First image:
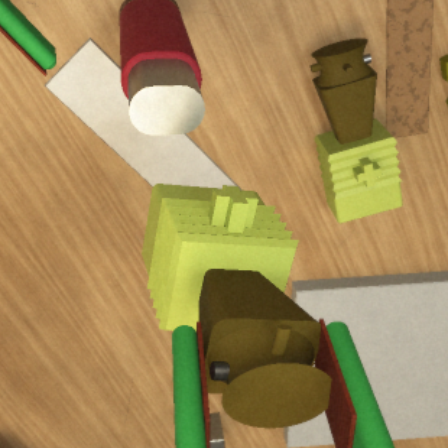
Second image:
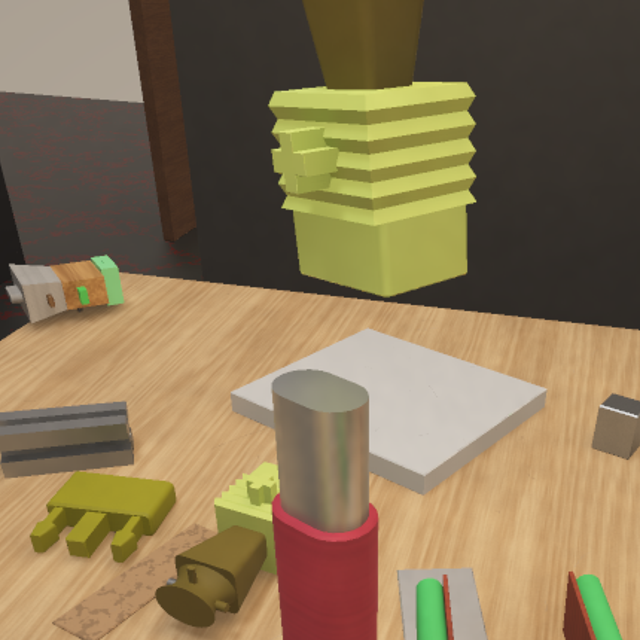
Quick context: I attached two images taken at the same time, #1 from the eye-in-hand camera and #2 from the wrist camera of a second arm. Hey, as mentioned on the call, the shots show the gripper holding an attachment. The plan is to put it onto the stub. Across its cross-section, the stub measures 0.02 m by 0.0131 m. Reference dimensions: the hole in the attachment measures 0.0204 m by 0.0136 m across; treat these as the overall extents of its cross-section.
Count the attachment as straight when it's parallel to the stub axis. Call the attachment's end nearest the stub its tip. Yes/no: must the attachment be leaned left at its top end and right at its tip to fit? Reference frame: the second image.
no
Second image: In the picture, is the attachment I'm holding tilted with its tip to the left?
No
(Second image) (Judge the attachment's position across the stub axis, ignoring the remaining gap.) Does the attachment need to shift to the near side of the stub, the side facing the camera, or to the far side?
near
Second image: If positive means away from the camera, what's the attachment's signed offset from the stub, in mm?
+24.9 mm
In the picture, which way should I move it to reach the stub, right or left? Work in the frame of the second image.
left
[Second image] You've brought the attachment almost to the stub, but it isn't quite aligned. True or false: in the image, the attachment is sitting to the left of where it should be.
False
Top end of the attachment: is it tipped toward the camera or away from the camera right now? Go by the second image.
away
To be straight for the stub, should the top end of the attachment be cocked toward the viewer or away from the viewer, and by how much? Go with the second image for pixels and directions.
Toward the viewer, 5°
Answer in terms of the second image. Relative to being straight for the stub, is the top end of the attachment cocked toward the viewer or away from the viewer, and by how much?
Away from the viewer, 5°
